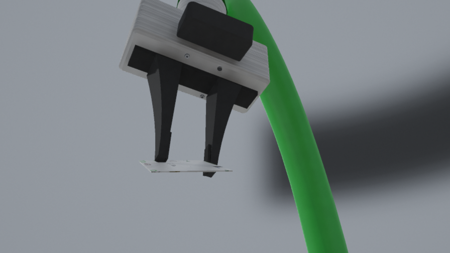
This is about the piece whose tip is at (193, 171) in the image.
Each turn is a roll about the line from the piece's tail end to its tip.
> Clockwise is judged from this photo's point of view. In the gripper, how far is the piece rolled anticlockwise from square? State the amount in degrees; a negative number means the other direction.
+17

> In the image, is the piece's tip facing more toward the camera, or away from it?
Toward

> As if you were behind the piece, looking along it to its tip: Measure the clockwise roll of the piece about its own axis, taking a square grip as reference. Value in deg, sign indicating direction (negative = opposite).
+17

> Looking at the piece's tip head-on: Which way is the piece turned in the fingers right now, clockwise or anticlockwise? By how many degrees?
Anticlockwise, 17°
